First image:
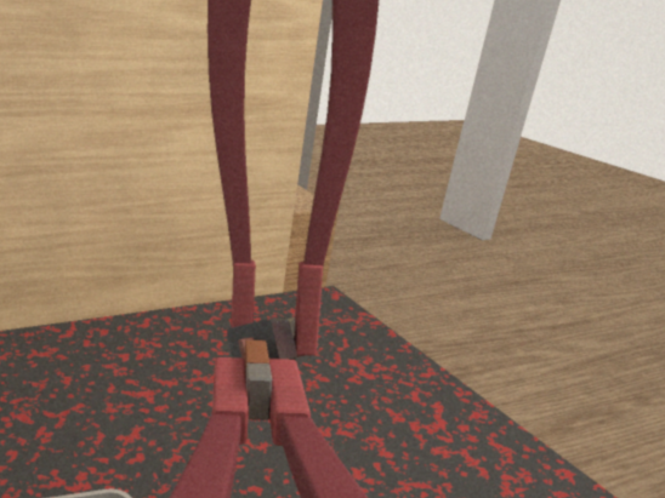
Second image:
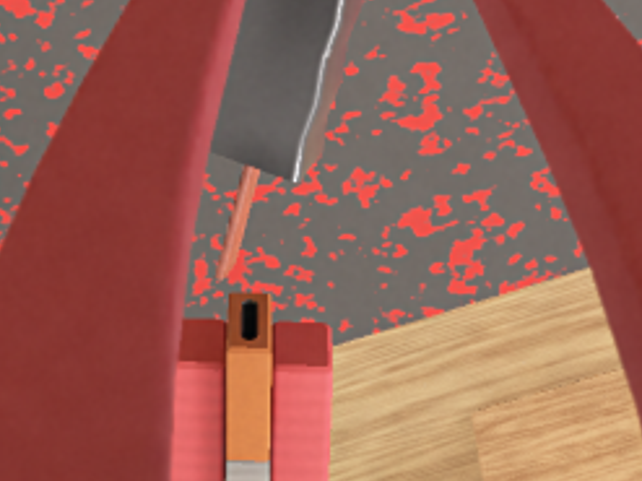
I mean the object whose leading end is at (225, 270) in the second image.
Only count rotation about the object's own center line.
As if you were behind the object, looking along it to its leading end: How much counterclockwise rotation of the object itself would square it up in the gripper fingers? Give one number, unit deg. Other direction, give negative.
15
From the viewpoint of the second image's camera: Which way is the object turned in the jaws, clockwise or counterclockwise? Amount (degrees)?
Clockwise, 15 degrees
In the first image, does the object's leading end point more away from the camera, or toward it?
Toward
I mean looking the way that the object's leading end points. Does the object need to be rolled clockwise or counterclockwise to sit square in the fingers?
Counterclockwise
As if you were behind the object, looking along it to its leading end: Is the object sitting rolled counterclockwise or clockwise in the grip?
Clockwise
